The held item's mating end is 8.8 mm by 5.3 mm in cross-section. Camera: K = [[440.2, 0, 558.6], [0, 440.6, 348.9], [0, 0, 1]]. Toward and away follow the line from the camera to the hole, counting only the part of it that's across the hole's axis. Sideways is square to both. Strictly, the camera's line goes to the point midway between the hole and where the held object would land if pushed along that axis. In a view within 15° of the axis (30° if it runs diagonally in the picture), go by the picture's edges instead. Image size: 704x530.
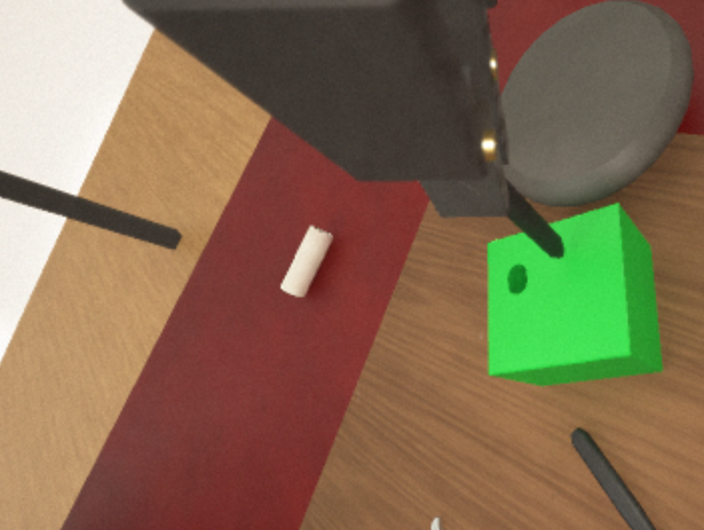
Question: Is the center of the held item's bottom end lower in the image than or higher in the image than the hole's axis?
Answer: higher

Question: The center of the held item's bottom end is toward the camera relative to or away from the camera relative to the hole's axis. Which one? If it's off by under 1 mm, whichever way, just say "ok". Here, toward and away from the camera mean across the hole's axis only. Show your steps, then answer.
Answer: Leading end at (560, 251), hole at (517, 279)
Gap along the axis ≈ 4.0 mm
Pushed straight in, it lands at (565, 255)
Its miss has a component of 27.7 px toward the camera
Scale that way ≈ 2.16 px/mm
Offset = 27.7 / 2.16 = 12.8 mm
So: toward

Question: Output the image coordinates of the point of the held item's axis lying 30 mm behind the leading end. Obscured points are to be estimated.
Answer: (516, 208)

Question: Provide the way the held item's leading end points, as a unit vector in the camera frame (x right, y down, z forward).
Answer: [0.44, 0.24, 0.87]

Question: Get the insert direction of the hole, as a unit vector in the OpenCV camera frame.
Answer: [0.47, 0.17, 0.87]

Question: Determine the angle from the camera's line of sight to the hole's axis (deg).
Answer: 39°
